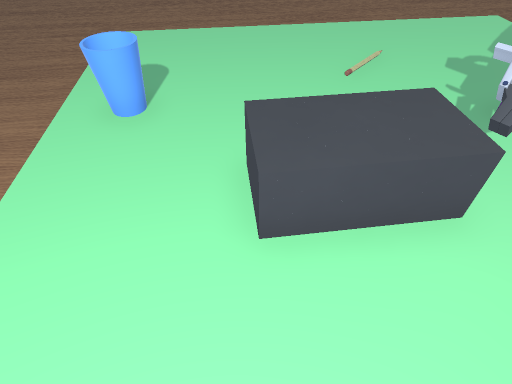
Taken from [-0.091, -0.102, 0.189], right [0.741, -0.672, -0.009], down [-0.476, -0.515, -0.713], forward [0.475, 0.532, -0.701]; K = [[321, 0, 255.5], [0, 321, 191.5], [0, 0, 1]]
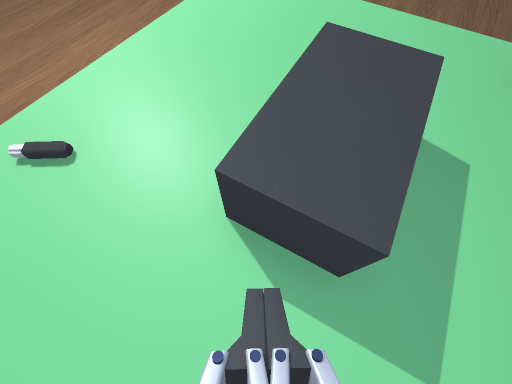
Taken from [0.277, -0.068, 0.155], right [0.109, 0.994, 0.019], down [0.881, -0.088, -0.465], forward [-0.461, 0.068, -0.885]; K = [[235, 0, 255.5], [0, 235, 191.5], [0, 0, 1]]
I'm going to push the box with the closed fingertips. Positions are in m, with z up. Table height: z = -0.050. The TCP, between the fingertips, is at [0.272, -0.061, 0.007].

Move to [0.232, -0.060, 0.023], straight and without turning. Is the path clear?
Yes

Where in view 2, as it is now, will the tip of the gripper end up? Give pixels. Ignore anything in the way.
[257, 227]
